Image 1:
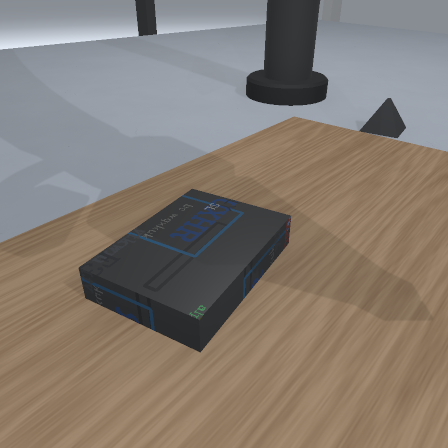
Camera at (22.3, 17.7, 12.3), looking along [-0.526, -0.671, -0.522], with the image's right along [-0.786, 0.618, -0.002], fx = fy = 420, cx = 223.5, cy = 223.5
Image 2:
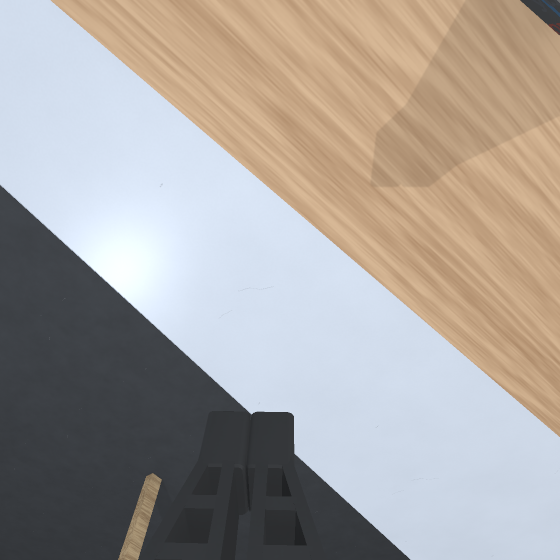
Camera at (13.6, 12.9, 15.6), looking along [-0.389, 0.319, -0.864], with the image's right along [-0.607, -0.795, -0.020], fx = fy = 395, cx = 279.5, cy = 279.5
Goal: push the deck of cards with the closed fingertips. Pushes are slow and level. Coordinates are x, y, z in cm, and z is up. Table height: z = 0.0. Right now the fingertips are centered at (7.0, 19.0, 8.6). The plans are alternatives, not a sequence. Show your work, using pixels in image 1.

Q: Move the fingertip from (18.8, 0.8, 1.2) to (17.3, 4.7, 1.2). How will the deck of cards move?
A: Center of mass: (195, 254)
Path: (55, 255) to (125, 285)
Looking along the push, its line passes 3.7 cm right of the center of mass.
Pushing on the right turns it counterclockwise.
Answer: It slides, and turns counterclockwise by about 30° (seen from above).

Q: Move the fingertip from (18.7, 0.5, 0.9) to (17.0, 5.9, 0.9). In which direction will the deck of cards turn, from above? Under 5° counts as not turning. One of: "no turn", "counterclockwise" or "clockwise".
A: Center of mass: (195, 254)
Path: (57, 255) to (147, 302)
Looking along the push, its line passes 3.8 cm right of the center of mass.
Pushing on the right turns it counterclockwise.
Answer: counterclockwise

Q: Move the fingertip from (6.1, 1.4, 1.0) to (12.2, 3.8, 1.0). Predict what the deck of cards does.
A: Center of mass: (195, 254)
Path: (268, 185) to (211, 237)
The line of the push goes through the center of mass.
That leaves almost no lever to turn it.
Answer: It slides along with almost no turn.

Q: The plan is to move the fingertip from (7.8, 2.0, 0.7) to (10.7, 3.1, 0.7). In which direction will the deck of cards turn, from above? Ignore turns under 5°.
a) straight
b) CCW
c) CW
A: Center of mass: (195, 254)
Path: (254, 202) to (227, 227)
The line of the push goes through the center of mass.
That leaves almost no lever to turn it.
Answer: a

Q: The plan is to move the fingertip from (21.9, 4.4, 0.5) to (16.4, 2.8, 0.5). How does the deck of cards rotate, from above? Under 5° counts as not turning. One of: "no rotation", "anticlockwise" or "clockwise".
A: Center of mass: (195, 254)
Path: (10, 346) to (126, 268)
Looking along the push, its line passes 2.2 cm left of the center of mass.
Pushing on the left turns it clockwise.
Answer: clockwise

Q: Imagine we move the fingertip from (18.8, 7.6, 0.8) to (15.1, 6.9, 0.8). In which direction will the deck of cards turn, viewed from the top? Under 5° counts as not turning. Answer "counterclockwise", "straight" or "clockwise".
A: Center of mass: (195, 254)
Path: (124, 354) to (199, 298)
Looking along the push, its line passes 2.3 cm right of the center of mass.
Pushing on the right turns it counterclockwise.
Answer: counterclockwise
